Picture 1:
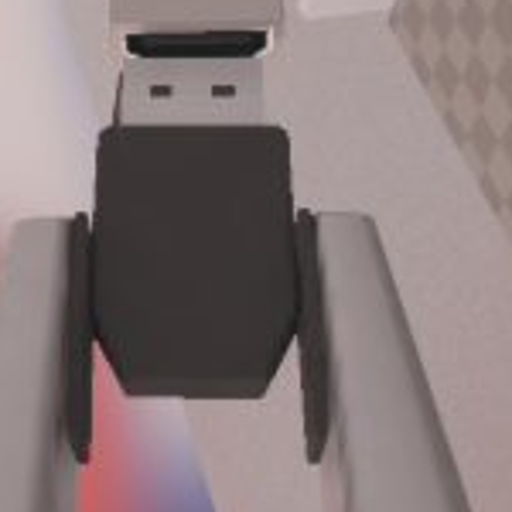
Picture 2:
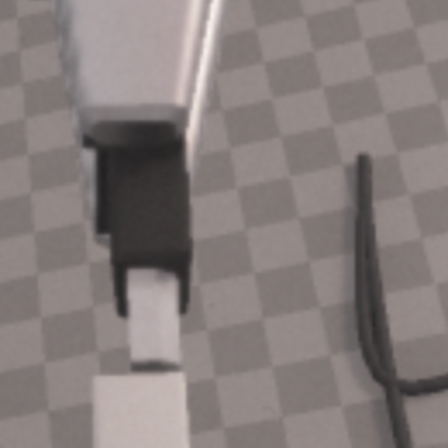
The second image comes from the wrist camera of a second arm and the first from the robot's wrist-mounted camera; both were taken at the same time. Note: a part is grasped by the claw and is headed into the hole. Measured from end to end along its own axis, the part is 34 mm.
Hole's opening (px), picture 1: (196, 46)
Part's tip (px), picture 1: (192, 68)
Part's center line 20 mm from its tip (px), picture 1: (193, 245)
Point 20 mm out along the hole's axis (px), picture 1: (202, 219)
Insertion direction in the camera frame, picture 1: [0.01, -0.80, 0.60]
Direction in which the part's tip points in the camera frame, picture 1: [0.03, -0.81, 0.59]
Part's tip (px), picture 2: (156, 381)
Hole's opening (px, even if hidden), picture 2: (139, 399)
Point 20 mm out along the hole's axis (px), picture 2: (130, 205)
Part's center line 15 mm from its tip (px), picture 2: (149, 232)
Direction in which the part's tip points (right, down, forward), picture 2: [0.03, 0.97, -0.24]
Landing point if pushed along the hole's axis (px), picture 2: (156, 397)
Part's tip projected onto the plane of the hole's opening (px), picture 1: (192, 56)
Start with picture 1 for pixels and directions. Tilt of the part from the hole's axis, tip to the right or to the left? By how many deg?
1 deg right
